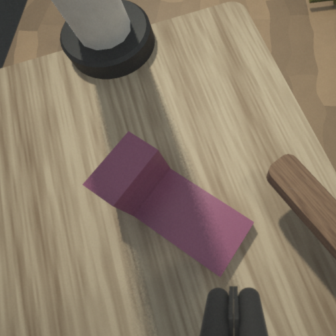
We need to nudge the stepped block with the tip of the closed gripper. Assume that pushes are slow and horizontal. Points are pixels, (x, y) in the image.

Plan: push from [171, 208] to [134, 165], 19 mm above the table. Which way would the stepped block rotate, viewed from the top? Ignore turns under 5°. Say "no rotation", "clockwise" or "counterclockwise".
no rotation
